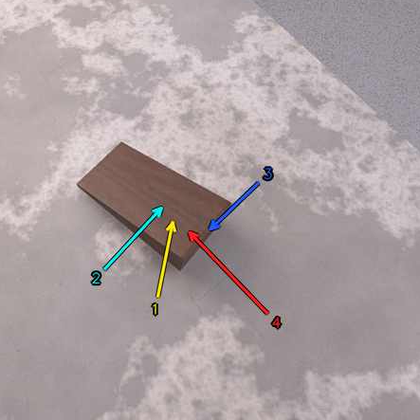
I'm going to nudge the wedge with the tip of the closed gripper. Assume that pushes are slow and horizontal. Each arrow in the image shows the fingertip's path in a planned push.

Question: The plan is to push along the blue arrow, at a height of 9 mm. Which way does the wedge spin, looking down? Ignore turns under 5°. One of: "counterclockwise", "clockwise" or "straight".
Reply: clockwise
